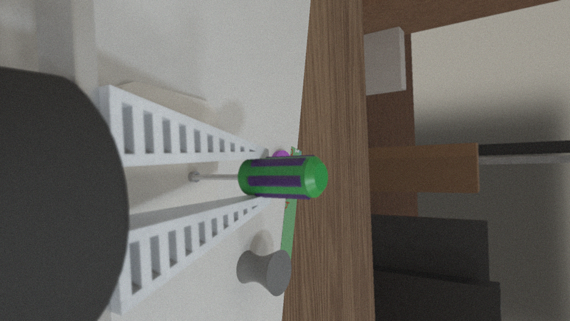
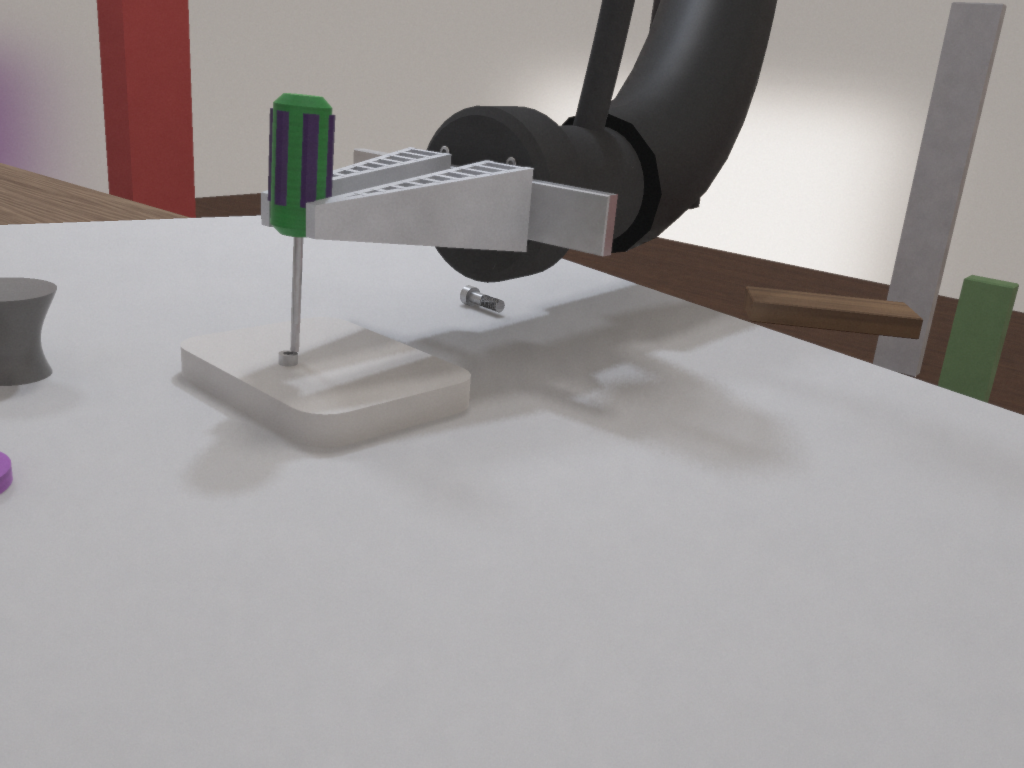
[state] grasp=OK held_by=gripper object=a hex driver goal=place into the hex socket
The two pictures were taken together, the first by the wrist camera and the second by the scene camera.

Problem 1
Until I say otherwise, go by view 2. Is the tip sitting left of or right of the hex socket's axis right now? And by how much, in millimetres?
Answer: right, 2.1 mm
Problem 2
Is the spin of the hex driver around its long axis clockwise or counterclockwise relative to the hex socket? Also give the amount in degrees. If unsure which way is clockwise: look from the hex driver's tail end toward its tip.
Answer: Unclear from this view: somewhere between 35° clockwise and 11° counterclockwise. A closer look or another angle would help.
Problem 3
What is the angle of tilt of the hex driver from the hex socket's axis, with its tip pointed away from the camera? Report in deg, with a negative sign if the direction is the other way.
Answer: -1
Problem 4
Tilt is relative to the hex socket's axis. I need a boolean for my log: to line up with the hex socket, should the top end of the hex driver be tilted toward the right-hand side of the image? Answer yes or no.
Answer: no
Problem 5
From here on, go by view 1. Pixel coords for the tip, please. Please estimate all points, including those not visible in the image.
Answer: [193, 177]
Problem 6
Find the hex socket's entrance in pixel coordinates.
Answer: [196, 176]
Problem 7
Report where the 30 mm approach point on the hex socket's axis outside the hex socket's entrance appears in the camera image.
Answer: [236, 176]
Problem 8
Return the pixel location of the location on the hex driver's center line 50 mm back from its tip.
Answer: [261, 177]
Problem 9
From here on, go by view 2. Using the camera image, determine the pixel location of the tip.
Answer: [294, 351]
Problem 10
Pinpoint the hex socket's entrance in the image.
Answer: [288, 353]
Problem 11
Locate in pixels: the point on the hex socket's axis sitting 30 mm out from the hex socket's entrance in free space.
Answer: [288, 265]
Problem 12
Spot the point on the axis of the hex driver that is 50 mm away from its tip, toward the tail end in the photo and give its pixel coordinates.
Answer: [299, 202]
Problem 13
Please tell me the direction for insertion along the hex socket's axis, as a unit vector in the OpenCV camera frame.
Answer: [-0.08, 0.94, 0.33]
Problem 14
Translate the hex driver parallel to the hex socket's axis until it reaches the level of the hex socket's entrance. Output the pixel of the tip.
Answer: [294, 351]
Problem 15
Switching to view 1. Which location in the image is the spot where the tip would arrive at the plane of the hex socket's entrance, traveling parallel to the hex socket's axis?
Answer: [192, 177]
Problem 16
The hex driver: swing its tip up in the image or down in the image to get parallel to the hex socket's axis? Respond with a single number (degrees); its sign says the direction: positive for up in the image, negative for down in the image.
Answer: 0
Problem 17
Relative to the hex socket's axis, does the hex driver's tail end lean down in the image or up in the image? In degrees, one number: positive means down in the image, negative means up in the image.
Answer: 0
